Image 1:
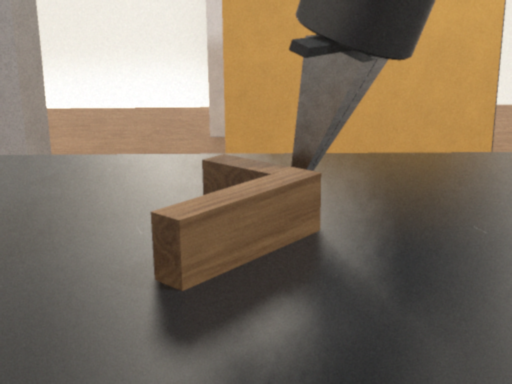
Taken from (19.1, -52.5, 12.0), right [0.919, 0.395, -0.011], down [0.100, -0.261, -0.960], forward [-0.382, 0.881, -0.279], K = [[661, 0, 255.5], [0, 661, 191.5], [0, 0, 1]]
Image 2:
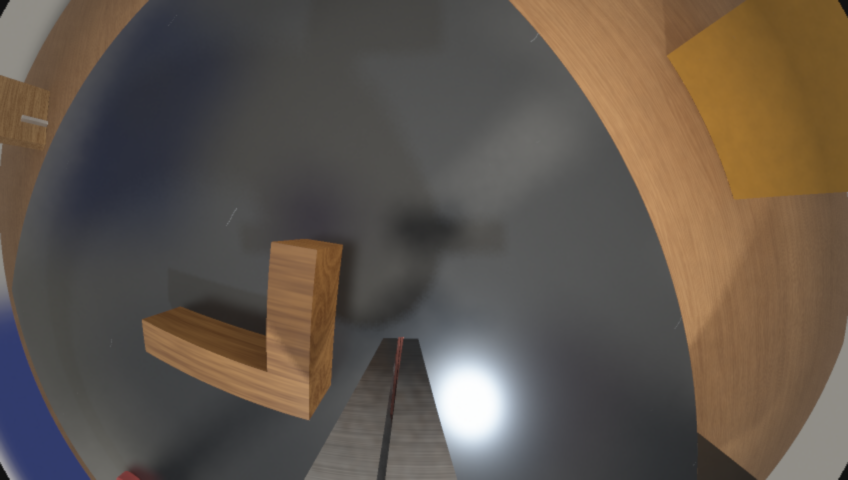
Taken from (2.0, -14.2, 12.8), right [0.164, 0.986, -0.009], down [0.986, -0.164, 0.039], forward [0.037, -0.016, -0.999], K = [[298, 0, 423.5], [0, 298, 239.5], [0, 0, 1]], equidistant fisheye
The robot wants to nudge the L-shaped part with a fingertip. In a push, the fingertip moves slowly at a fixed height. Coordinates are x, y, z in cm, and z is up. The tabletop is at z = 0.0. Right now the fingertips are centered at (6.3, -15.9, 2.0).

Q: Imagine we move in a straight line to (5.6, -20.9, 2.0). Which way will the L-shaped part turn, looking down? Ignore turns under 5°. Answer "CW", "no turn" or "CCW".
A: no turn
